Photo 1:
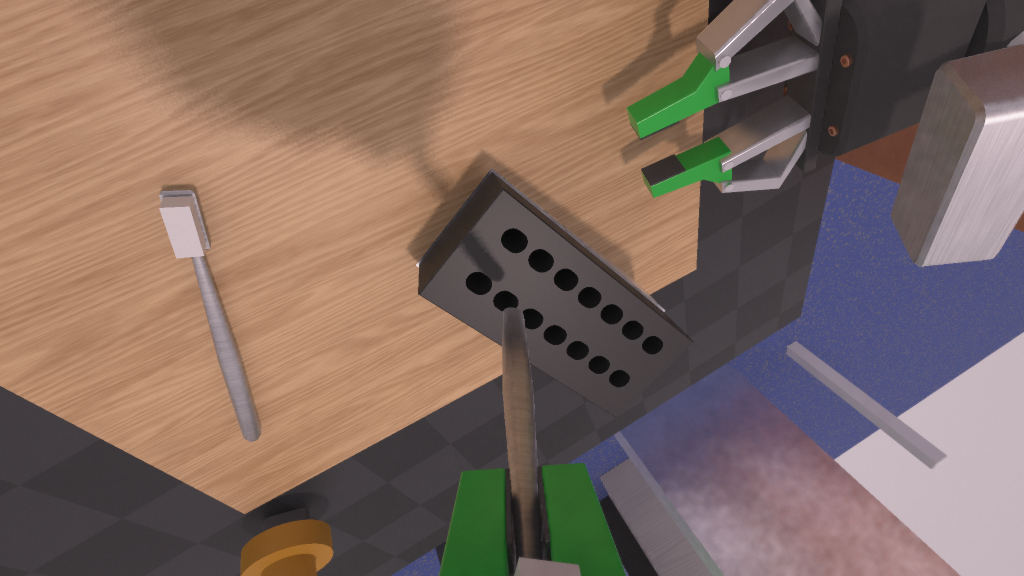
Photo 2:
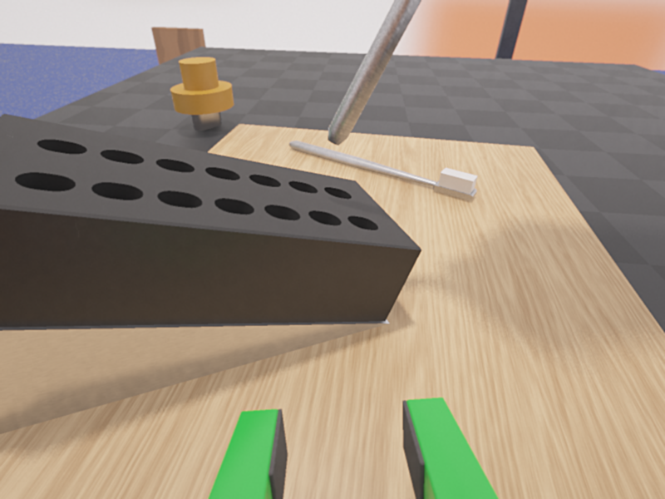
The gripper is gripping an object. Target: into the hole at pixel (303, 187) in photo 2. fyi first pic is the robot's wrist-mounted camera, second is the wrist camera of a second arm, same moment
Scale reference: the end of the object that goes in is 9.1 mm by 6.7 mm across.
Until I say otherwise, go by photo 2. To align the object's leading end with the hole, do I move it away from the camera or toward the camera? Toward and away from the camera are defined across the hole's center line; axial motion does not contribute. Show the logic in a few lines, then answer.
Photo 2: leading end at (333, 142), hole at (303, 187)
Photo 1: leading end at (512, 312), hole at (505, 301)
Let g be the gap along the axis, d the offset away from photo 2's camera, and s the offset to the right in photo 2
s ≈ 5.6 mm
In photo 2 it looks 19.4 mm out along the axis: 0.94 g + 0.34 d - 0.01 s = 19.4
In photo 1 it looks 1.2 mm across the axis (right is positive): -0.99 d - 0.13 s = 1.2
Solving: g = 21.4 mm, d = -1.9 mm
Final answer: away

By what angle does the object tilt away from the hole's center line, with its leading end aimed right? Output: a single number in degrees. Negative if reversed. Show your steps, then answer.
Leading end at (333, 142)
30 mm back along its center line: (373, 65)
If it were straight, that would be at (361, 59)
The difference has a component of 14.3 px right
At about 2.89 px/mm, that's 14.3 / 2.89 = 4.9 mm
Its tail end leans asin(4.9 / 30) = 9° that way, so its leading end points left
Final answer: -9

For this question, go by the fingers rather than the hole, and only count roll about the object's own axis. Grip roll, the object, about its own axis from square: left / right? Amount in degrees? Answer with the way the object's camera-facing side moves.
left, 15°

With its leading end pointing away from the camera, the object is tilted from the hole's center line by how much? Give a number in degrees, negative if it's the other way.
-5

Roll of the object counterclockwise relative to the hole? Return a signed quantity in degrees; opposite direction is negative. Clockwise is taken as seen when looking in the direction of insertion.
28

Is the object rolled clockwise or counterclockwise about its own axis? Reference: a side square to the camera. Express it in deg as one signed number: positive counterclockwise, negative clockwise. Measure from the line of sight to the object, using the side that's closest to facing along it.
-33

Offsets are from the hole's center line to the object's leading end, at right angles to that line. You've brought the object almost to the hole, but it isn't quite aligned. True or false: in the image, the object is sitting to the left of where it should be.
False

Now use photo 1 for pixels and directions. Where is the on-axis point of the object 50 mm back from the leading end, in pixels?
(516, 370)

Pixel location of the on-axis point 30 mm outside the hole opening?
(517, 334)

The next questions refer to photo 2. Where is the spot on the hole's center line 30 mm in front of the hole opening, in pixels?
(326, 114)

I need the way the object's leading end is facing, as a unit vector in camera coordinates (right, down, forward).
[-0.48, 0.80, 0.36]

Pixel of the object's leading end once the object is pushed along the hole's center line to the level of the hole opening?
(316, 193)

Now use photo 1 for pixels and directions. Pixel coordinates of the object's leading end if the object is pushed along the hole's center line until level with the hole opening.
(504, 290)

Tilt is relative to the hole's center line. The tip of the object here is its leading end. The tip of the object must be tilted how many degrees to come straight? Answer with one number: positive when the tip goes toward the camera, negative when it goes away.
+9°

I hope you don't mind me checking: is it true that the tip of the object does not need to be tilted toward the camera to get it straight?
No

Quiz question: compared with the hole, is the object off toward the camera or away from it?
Toward it

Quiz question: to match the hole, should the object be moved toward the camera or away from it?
Away from it
